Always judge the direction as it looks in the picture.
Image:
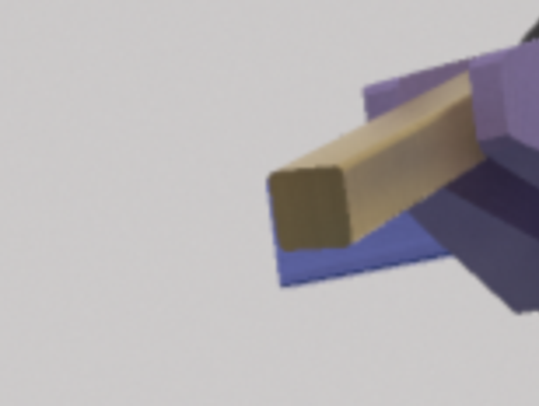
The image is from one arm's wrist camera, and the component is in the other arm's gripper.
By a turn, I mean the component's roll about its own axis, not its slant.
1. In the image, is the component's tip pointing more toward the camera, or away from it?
toward

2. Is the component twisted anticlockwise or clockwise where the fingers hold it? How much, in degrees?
6.9 degrees clockwise
